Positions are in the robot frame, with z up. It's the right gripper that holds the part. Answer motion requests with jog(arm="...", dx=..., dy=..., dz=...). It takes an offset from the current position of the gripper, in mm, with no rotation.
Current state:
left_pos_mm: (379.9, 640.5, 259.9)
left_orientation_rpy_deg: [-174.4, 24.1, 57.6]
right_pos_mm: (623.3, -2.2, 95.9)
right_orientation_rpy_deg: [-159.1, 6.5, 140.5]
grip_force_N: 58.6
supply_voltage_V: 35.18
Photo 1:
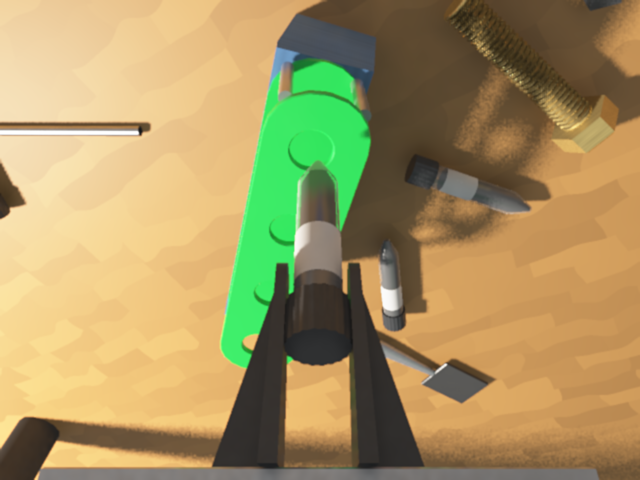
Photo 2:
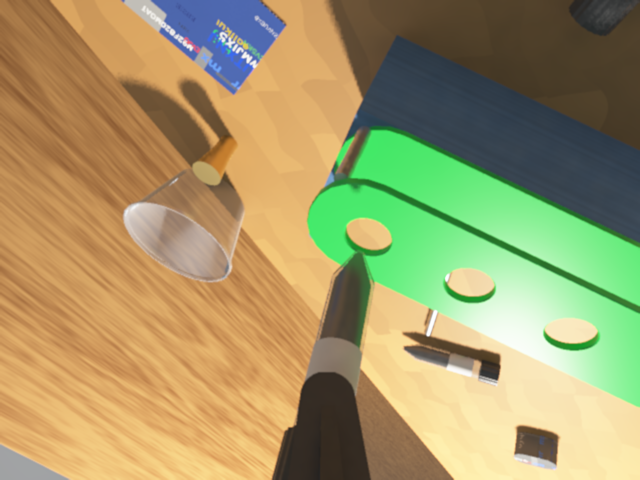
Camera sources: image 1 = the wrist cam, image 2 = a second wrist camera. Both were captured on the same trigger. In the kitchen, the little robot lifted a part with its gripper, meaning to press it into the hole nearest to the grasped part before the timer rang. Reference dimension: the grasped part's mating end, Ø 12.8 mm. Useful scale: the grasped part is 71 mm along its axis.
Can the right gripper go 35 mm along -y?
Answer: jog(arm="right", dx=0.0, dy=-35.0, dz=0.0)
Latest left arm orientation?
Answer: [-174.4, 24.1, 57.6]
